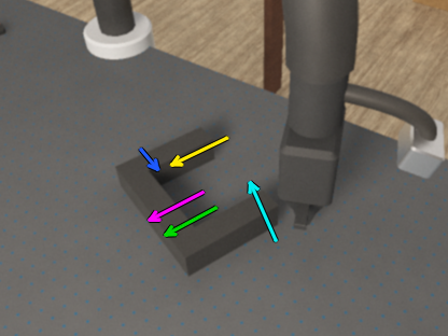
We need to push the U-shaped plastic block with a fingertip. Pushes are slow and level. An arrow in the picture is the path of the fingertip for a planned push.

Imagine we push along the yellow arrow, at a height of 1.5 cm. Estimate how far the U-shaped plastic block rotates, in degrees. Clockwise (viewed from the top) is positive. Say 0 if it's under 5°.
-25
